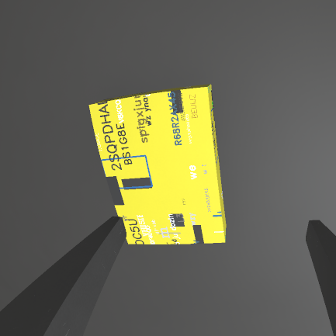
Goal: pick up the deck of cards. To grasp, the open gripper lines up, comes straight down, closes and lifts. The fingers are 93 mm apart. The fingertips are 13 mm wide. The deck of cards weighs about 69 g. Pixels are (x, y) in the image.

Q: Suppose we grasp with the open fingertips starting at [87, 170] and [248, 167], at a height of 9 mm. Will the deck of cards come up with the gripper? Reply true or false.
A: true
